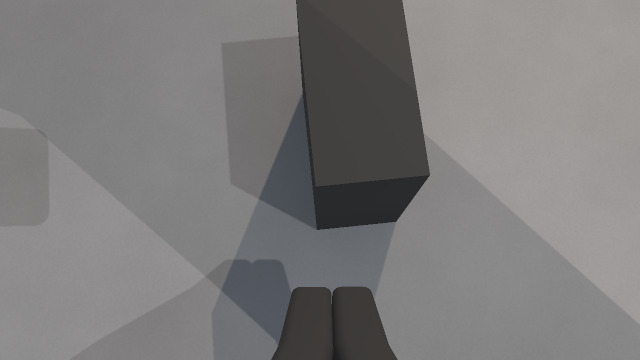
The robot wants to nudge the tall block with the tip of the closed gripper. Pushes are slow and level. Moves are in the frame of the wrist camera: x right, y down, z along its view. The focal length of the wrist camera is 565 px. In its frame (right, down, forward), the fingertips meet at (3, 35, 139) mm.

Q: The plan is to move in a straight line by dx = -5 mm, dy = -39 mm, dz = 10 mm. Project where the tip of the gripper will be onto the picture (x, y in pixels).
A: (312, 166)

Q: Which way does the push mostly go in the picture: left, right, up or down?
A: up

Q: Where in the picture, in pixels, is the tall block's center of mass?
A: (352, 125)

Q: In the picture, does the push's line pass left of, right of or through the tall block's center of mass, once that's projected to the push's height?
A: Left of it

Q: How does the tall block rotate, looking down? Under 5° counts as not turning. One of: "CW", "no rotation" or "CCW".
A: CW
